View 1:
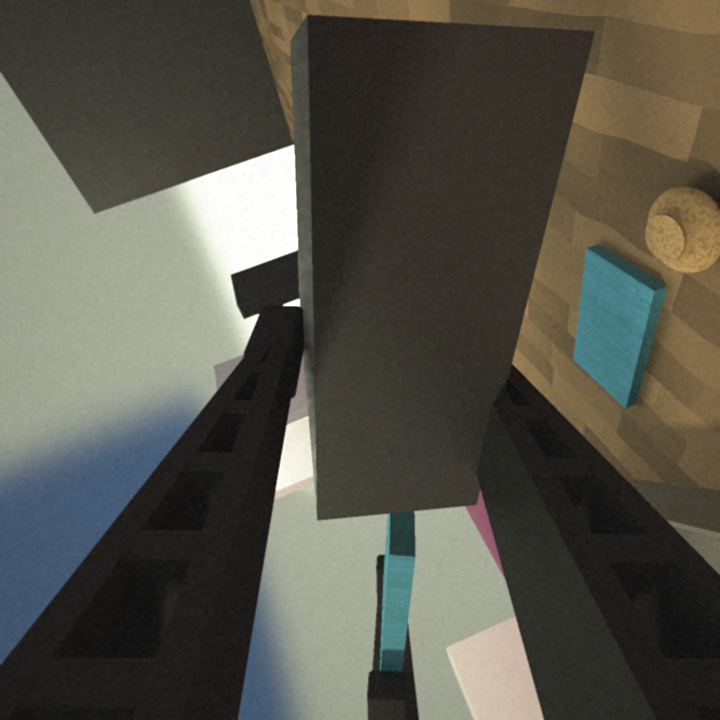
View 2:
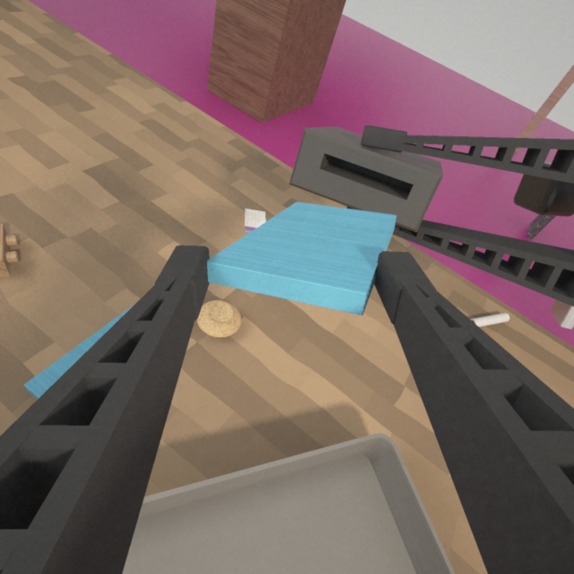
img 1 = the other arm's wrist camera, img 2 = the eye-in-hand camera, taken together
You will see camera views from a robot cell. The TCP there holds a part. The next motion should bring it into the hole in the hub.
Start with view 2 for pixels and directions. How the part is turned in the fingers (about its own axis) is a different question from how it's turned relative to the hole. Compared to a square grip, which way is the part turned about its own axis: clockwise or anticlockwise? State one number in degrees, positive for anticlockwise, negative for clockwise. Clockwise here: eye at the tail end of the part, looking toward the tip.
0
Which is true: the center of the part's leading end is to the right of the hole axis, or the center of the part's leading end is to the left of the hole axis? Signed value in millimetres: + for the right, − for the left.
-3.8
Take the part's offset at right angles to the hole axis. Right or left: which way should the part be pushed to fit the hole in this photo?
It should be pushed to the right.
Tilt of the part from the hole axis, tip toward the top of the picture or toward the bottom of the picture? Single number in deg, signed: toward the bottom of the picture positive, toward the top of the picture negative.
-1
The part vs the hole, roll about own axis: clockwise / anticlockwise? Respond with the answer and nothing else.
Anticlockwise
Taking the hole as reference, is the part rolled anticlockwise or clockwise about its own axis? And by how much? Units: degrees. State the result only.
Anticlockwise, 13 deg
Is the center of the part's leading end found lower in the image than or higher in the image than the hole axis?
Lower
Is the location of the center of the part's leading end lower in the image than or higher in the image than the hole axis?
Lower
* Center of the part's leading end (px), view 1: (402, 483)
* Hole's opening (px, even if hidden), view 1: (356, 403)
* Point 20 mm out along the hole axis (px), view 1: (354, 462)
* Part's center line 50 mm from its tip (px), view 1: (394, 584)
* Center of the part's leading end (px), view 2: (344, 215)
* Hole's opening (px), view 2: (364, 176)
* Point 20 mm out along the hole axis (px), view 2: (358, 181)
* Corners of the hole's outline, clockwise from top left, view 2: (324, 153), (413, 184), (406, 200), (319, 168)
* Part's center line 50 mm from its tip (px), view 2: (313, 249)
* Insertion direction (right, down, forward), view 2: [0.34, -0.38, 0.86]
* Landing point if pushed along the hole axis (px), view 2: (355, 203)
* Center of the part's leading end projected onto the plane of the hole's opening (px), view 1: (412, 400)
